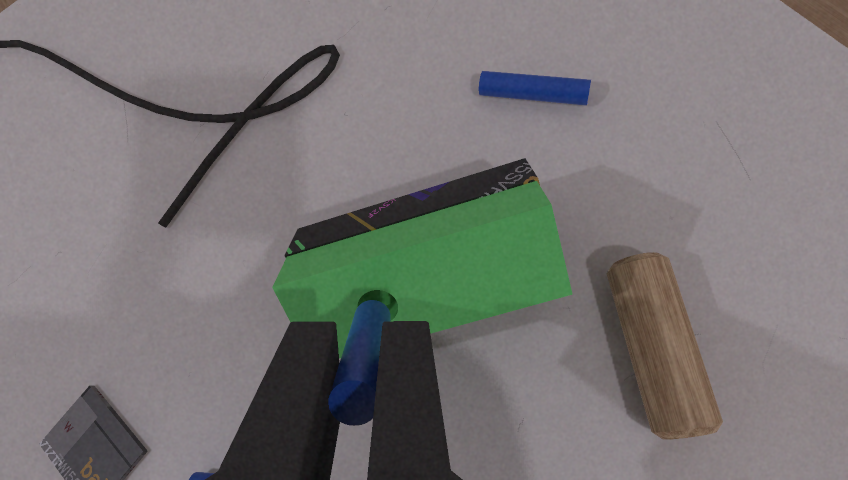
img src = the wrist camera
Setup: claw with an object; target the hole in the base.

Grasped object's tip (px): (372,317)
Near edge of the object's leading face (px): (374,300)
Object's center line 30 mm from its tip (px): (357,386)
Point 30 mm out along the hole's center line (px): (366,398)
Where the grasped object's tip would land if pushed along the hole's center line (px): (374,303)
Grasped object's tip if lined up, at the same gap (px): (376,321)

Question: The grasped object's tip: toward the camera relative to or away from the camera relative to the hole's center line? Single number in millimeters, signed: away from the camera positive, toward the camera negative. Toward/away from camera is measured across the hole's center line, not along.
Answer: -1.1

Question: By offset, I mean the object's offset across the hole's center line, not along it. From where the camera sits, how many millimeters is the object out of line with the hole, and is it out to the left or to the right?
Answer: 0.9 mm, to the left

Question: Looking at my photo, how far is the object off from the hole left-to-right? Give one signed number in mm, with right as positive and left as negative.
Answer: -0.9 mm

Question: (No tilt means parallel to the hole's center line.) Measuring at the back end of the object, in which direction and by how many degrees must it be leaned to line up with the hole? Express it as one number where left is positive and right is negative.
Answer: -2°

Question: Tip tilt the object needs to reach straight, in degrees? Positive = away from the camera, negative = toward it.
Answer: -11°

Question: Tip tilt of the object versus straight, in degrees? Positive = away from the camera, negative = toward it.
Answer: +11°
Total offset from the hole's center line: 1.5 mm
